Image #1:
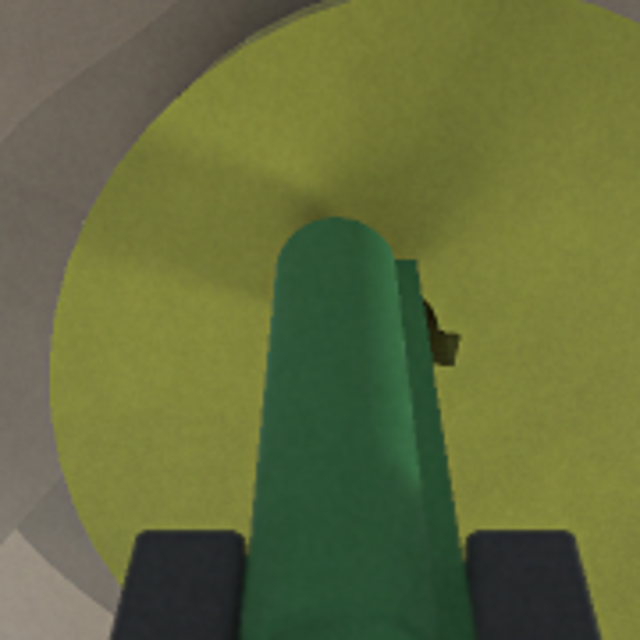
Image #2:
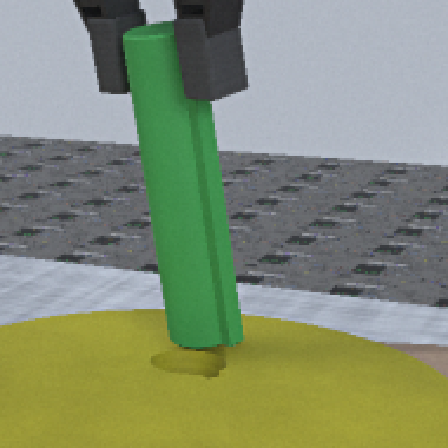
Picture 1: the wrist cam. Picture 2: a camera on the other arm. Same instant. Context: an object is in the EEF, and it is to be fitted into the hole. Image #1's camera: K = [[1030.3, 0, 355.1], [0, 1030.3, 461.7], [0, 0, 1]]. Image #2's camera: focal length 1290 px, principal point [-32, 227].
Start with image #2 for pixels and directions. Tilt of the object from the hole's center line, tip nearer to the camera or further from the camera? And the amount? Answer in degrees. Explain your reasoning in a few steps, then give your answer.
If it were straight, the object would be seen about 73° from end-on
It's seen about 67° from end-on
Its rear end leans 73 - 67 = 6° nearer to the camera, so its tip points further from the camera
So: Further, 6°
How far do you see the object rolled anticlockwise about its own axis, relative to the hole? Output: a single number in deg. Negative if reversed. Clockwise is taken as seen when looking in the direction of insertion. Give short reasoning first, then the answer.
Across its tip, its midline runs from [180, 346] to [228, 323]
Matched to the hole, that would run from [177, 345] to [231, 324]
So it's rolled about 9° anticlockwise
So: 9
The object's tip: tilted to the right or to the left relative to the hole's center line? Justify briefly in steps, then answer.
Tip at [204, 334]
50 mm back along its center line: [175, 137]
If it were straight, that would be at [210, 130]
The difference has a component of 34.1 px to the left
At about 4.35 px/mm, that's 34.1 / 4.35 = 7.8 mm
Its rear end leans asin(7.8 / 50) = 9° that way, so its tip points to the right
So: Right
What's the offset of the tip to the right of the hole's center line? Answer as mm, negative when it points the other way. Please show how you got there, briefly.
Tip at [204, 334], hole at [188, 361]
Gap along the axis ≈ 2.9 mm
Pushed straight in, it lands at [204, 346]
Its miss has a component of 15.4 px to the right
Scale that way ≈ 4.25 px/mm
Offset = 15.4 / 4.25 = 3.6 mm
So: 3.6
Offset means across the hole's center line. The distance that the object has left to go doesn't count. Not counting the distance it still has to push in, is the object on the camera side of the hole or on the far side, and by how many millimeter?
On the far side, 12.4 mm.
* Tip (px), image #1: [336, 272]
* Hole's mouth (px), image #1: [380, 340]
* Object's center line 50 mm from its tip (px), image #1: [338, 490]
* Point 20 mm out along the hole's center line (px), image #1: [390, 388]
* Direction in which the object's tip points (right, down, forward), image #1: [-0.02, -0.59, 0.80]
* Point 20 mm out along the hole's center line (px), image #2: [190, 279]
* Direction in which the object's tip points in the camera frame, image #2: [0.19, 0.94, 0.29]
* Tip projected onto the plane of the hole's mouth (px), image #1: [335, 267]
